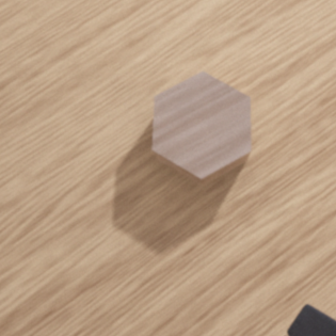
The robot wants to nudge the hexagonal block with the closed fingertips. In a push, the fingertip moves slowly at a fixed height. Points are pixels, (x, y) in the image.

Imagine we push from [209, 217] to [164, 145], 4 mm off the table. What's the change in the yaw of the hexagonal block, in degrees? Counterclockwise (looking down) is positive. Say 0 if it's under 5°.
-52

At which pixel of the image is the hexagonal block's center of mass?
[202, 129]

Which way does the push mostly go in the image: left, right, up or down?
up
